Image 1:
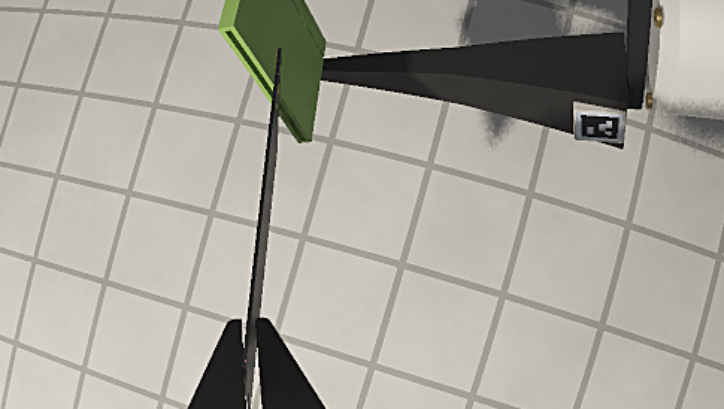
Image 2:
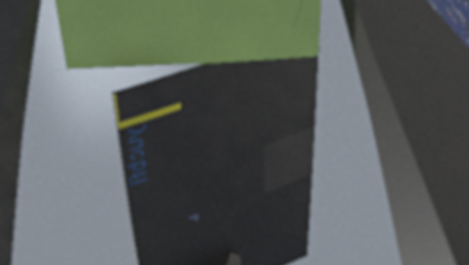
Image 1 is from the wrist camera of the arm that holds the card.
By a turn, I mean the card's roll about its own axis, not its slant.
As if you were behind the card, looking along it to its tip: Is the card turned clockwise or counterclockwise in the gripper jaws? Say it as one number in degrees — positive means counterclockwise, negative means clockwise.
0
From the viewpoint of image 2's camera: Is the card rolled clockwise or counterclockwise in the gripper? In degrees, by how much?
0°
